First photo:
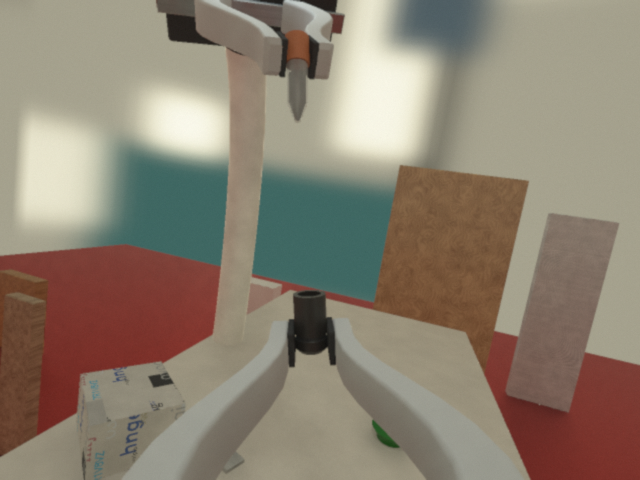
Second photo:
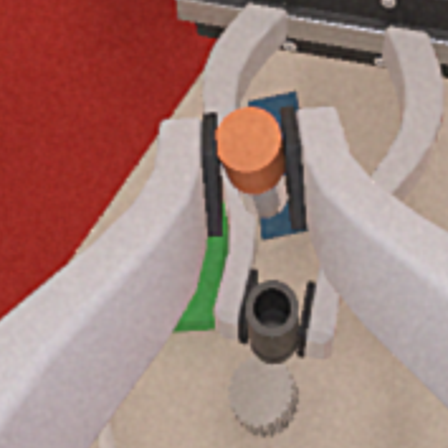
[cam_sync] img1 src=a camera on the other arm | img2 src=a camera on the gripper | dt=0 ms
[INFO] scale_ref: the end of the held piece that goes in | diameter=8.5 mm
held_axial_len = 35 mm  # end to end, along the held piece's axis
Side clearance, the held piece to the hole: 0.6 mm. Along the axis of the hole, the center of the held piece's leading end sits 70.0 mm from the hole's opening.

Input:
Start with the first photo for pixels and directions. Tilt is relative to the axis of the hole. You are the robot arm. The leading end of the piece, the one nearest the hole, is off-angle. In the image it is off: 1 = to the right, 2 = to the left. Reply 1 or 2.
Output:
2

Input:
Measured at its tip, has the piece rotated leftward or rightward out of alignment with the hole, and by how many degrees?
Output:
Leftward, 2°

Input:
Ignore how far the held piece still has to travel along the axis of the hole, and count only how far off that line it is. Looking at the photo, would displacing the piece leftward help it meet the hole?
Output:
No

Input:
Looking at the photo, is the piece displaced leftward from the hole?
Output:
Yes

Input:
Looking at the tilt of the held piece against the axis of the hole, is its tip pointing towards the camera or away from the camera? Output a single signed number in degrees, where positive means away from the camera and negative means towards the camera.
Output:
-9

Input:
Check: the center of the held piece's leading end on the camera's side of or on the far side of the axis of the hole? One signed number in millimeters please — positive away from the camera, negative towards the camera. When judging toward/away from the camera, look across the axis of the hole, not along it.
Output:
5

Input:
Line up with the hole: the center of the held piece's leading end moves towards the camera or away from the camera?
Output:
Towards
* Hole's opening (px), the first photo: (309, 293)
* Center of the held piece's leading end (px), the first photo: (297, 121)
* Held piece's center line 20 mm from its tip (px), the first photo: (297, 74)
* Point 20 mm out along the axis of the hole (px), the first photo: (307, 245)
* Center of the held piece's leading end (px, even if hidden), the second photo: (267, 206)
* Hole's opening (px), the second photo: (272, 307)
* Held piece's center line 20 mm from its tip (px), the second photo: (257, 171)
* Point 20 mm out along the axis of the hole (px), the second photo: (270, 277)
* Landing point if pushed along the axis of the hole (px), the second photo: (274, 331)
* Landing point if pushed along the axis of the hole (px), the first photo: (305, 290)

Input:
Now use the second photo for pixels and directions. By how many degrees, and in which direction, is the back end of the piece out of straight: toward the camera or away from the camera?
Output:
8°, toward the camera

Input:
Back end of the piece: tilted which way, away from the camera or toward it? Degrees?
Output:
Toward the camera, 8°
